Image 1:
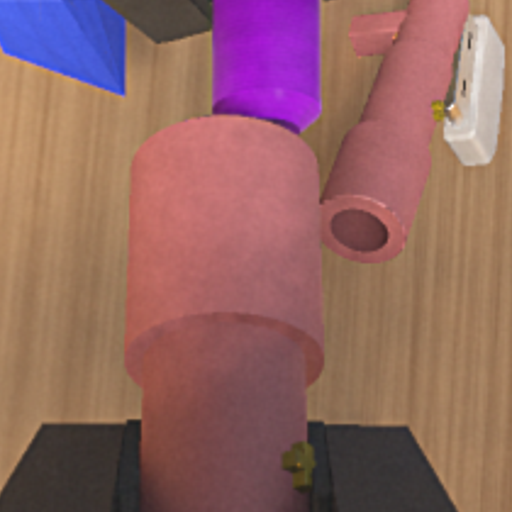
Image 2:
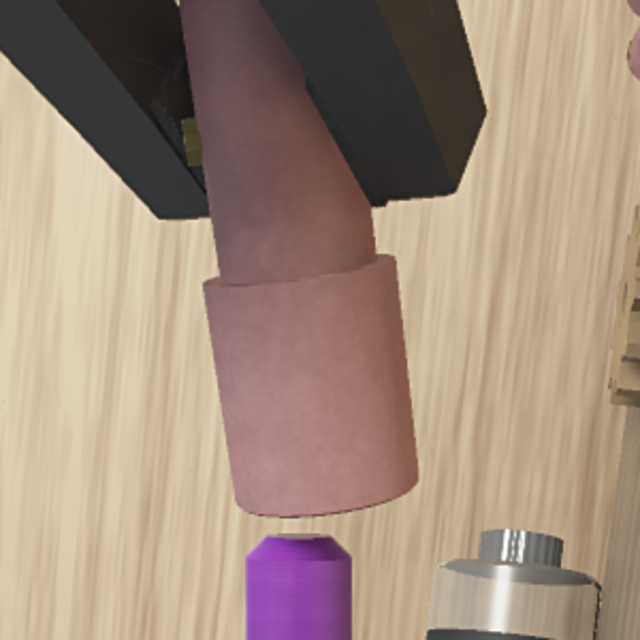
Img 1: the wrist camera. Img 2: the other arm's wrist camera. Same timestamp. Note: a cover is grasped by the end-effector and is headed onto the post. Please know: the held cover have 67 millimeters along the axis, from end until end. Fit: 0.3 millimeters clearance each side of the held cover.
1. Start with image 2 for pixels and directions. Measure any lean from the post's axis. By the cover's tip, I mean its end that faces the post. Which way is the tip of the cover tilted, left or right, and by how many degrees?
Right, 7.5 degrees
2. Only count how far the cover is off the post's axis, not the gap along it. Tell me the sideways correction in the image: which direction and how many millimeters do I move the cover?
Left, 2.7 mm
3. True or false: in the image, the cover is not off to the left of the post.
True
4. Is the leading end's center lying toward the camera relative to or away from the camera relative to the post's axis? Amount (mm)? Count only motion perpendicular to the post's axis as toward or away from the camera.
toward, 3.0 mm
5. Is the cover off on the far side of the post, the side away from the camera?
No
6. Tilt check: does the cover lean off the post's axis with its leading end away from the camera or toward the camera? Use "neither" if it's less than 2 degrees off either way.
away
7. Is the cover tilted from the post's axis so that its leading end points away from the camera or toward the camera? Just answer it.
away
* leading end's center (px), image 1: [224, 170]
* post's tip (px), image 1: [266, 131]
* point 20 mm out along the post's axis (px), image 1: [266, 337]
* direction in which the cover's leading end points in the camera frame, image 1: [0.01, -0.87, 0.49]
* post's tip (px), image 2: [298, 535]
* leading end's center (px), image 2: [327, 491]
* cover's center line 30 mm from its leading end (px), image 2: [283, 154]
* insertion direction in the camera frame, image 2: [0.00, 0.99, 0.15]
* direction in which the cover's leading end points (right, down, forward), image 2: [0.13, 0.93, 0.34]
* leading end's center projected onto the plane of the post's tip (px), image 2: [327, 538]
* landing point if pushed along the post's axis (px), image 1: [224, 126]
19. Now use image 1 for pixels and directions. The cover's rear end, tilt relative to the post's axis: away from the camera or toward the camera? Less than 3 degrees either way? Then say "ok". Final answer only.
toward
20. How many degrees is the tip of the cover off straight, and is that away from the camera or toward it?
13.7°, away from the camera
